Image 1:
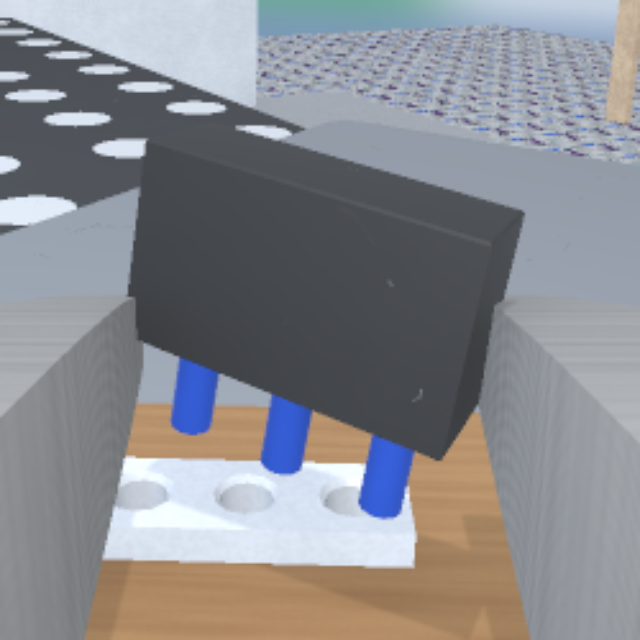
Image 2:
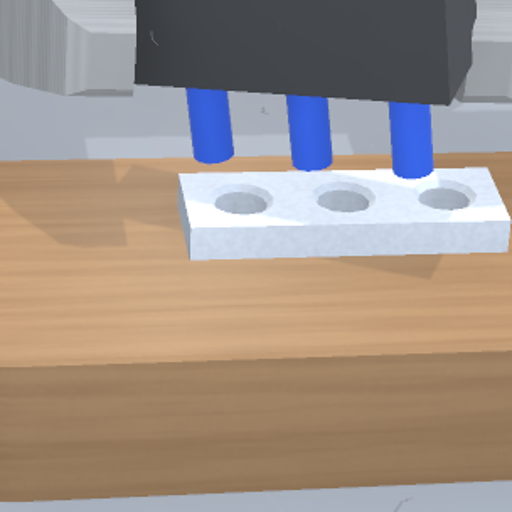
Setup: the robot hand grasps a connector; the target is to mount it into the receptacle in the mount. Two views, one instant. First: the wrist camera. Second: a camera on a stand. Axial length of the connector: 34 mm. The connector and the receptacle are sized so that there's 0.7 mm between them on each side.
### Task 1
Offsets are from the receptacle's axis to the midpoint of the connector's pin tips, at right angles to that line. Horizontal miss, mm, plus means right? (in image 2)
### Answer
-3.9 mm
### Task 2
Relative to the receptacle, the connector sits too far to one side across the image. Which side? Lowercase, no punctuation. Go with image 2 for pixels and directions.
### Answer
left
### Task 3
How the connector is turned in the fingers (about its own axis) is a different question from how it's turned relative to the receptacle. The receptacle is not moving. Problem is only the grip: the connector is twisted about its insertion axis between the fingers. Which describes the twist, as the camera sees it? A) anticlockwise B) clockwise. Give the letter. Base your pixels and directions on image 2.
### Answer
B
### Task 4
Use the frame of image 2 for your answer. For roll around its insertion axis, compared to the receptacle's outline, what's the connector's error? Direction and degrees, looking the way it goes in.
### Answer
Clockwise 26°
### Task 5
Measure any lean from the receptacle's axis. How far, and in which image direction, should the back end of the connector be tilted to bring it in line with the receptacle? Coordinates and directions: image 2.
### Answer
8° to the right
